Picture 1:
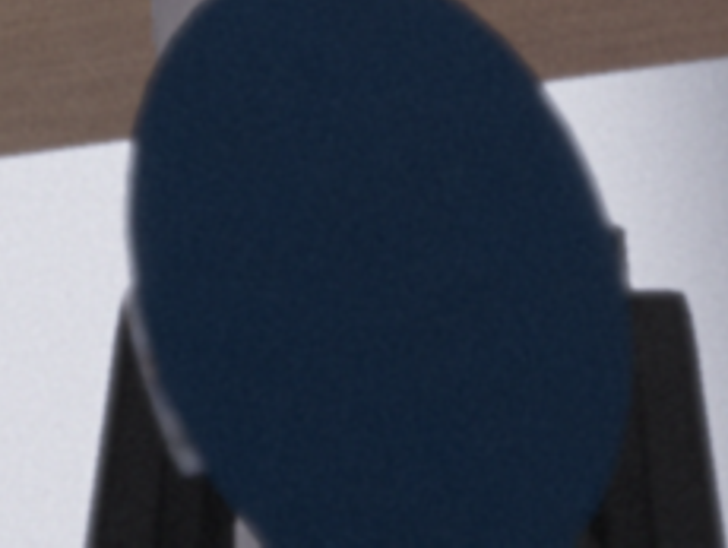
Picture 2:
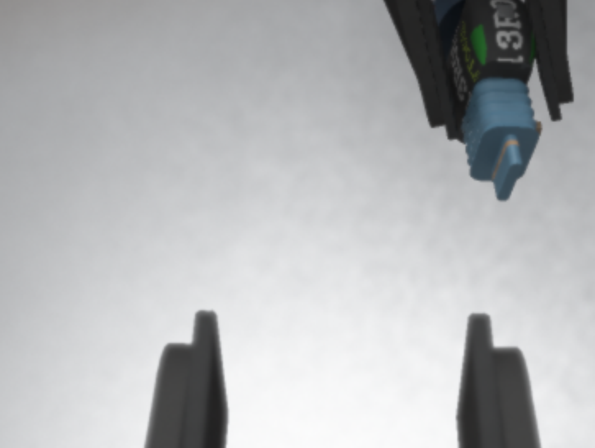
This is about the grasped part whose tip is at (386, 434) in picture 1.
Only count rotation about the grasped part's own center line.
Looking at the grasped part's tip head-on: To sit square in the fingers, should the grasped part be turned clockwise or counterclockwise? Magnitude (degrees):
21 degrees counterclockwise

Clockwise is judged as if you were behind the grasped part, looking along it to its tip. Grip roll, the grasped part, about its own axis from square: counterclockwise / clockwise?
counterclockwise

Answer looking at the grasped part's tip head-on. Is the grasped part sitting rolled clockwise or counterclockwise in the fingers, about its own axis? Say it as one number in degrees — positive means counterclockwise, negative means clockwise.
-21

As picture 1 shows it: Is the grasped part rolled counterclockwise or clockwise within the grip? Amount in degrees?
21 degrees counterclockwise
